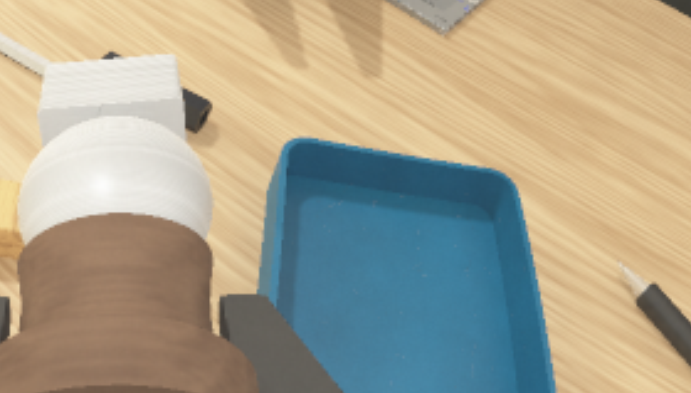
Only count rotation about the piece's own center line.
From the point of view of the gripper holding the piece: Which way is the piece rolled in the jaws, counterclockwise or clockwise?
Counterclockwise
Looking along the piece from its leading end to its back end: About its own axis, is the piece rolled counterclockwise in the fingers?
No
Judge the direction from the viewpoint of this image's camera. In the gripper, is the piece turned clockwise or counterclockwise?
Counterclockwise
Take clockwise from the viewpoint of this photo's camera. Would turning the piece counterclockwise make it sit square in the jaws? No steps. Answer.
No
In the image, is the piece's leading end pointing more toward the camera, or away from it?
Away
